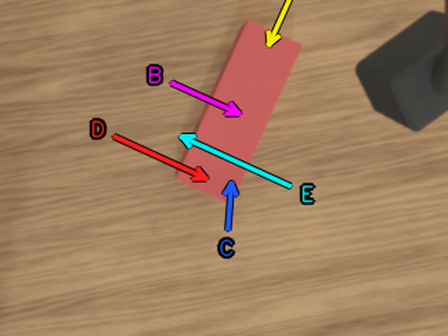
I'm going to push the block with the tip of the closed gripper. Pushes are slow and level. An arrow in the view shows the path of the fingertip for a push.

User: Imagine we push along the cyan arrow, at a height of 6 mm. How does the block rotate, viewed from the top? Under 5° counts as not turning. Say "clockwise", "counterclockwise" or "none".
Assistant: clockwise
